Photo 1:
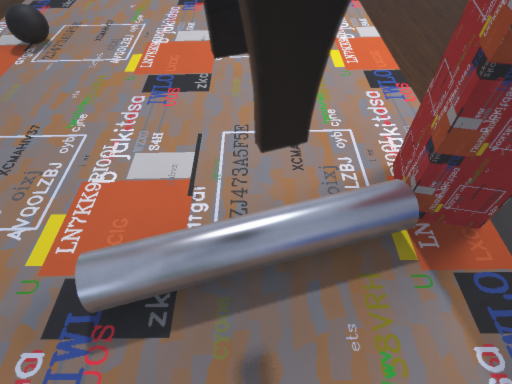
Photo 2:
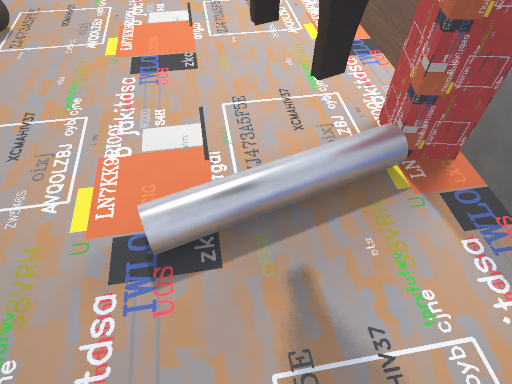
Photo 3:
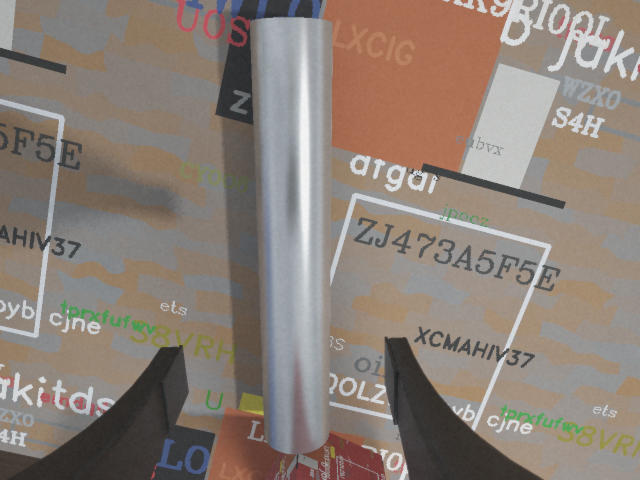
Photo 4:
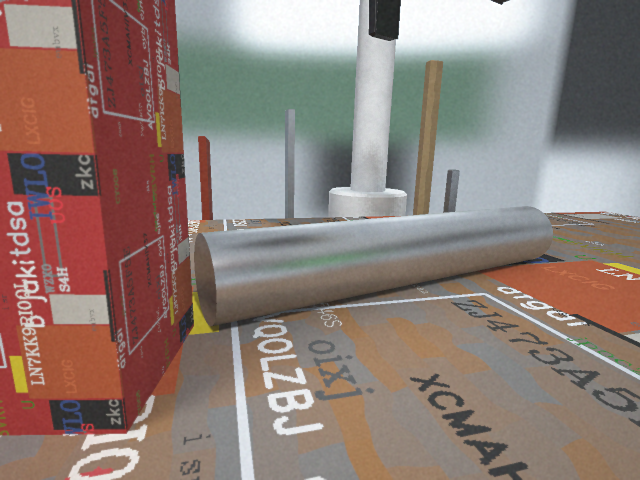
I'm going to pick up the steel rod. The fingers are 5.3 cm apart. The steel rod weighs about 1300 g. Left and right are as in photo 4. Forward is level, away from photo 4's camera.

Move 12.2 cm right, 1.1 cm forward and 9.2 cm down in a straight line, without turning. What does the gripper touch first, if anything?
Nothing
